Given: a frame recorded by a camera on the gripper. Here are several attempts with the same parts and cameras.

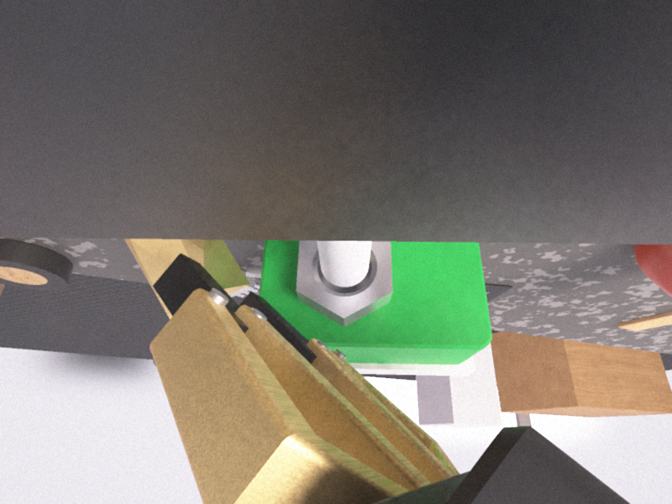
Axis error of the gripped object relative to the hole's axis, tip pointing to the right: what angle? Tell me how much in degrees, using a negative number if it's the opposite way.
0

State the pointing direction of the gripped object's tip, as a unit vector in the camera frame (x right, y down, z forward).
[0.02, 0.43, 0.90]

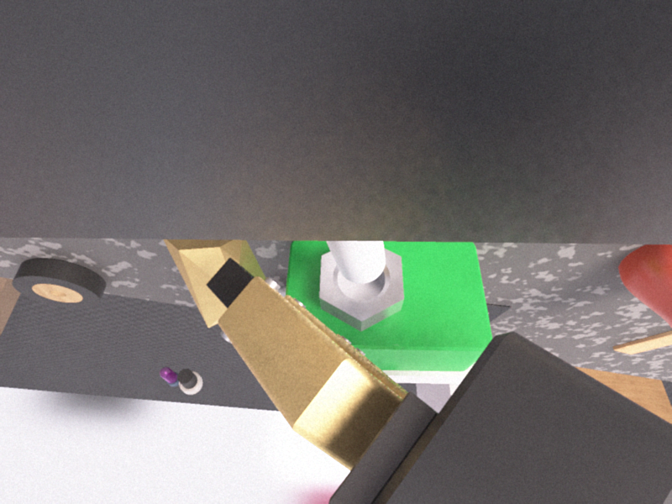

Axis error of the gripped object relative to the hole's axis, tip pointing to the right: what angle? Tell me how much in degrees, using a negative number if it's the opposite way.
7

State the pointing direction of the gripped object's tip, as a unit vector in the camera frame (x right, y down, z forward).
[0.16, 0.39, 0.91]

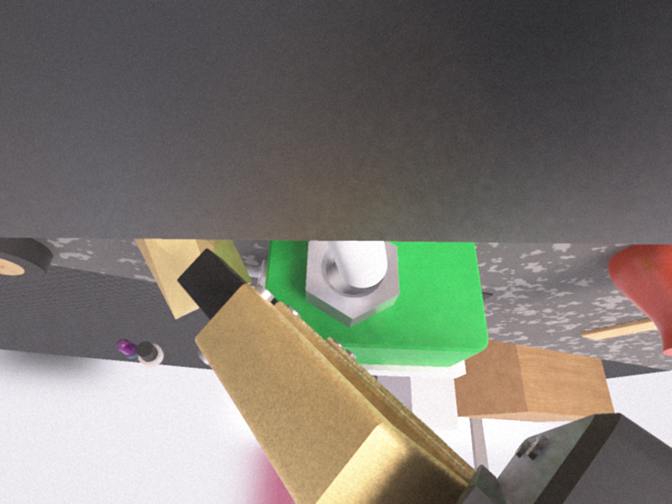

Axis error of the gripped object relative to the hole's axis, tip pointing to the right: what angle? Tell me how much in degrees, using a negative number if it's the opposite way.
14

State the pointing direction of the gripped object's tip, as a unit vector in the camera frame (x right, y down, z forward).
[0.17, 0.44, 0.88]

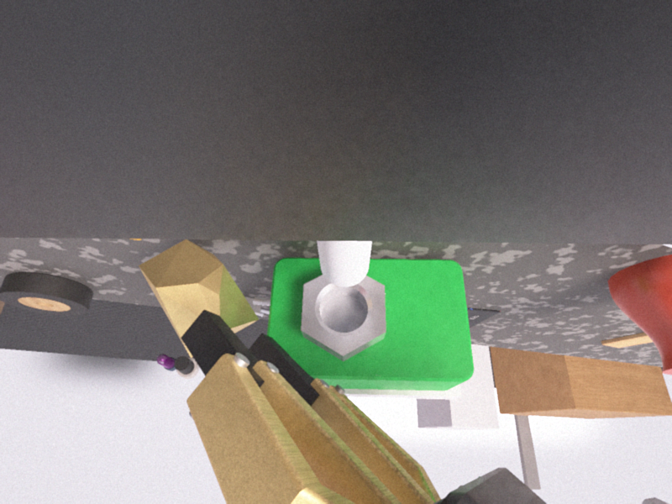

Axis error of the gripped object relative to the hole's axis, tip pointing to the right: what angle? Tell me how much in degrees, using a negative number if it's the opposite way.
0

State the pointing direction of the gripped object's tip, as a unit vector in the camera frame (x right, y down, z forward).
[0.02, 0.43, 0.90]

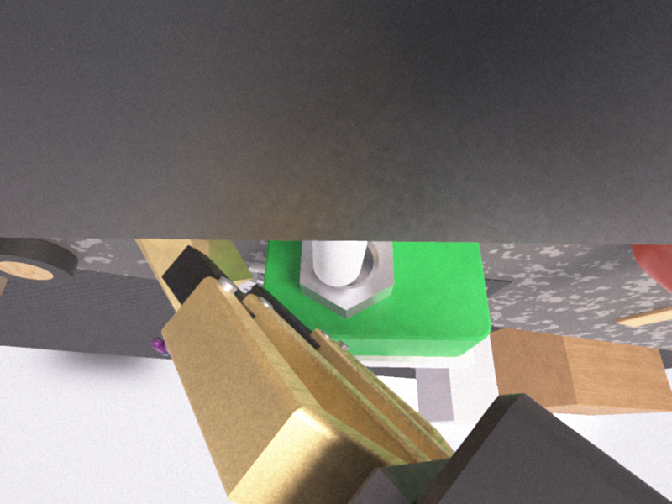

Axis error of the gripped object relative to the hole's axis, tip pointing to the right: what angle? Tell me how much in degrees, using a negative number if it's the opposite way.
-4

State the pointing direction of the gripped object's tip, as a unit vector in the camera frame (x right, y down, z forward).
[-0.04, 0.42, 0.91]

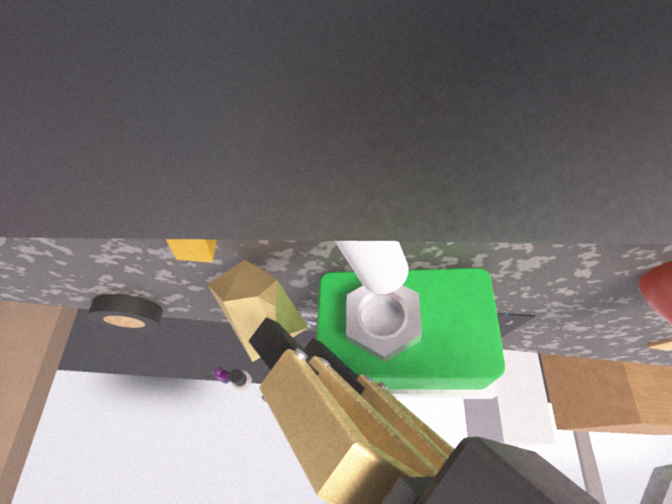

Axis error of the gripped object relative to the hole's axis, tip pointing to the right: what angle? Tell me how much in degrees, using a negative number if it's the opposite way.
12

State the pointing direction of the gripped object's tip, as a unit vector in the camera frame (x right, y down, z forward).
[0.34, 0.51, 0.79]

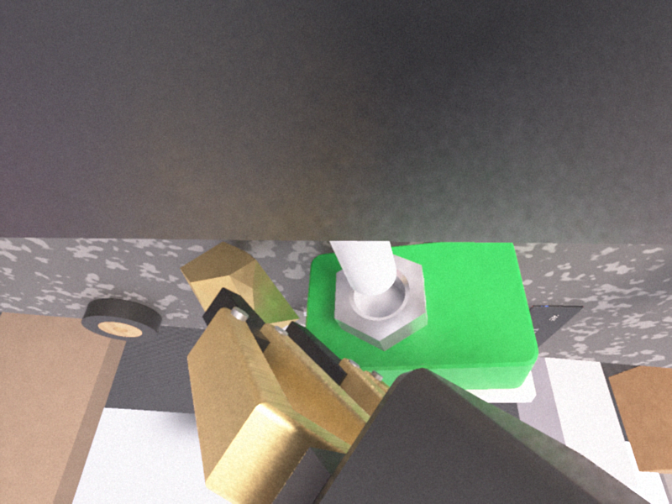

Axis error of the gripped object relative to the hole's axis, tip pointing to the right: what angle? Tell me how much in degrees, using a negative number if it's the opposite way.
0

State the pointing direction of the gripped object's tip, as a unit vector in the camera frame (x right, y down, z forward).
[0.24, 0.53, 0.81]

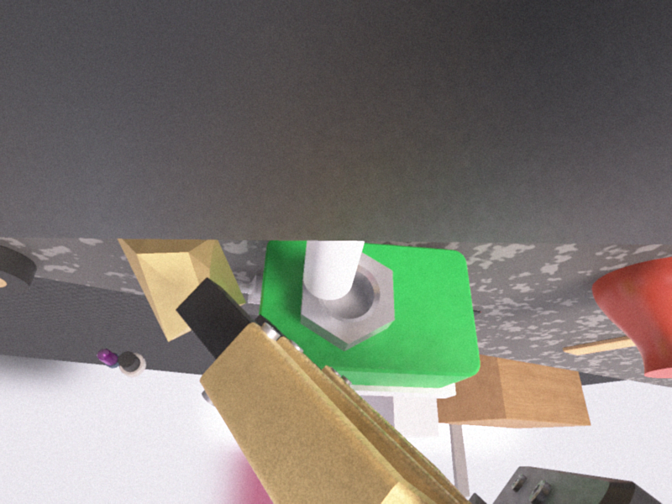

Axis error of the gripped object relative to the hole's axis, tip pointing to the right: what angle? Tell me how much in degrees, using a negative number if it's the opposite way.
3

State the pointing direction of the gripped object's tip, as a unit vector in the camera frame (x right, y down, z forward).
[-0.12, 0.59, 0.80]
